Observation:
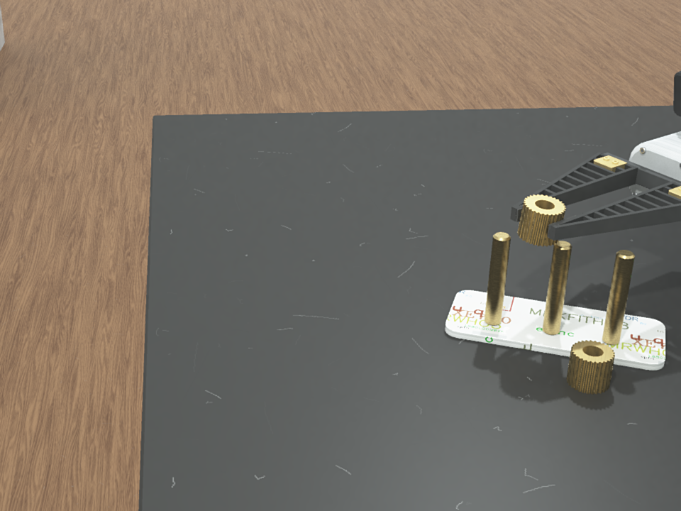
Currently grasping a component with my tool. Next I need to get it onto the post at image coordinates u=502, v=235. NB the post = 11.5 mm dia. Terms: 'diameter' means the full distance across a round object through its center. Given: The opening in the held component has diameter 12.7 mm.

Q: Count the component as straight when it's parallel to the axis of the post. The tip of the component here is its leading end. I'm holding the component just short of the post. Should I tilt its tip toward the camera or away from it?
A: Toward the camera.

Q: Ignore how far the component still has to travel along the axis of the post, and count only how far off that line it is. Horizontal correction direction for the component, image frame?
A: left

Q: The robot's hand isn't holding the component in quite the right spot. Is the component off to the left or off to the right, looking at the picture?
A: It's off to the right.

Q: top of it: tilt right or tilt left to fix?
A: left

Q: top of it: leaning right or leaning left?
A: right
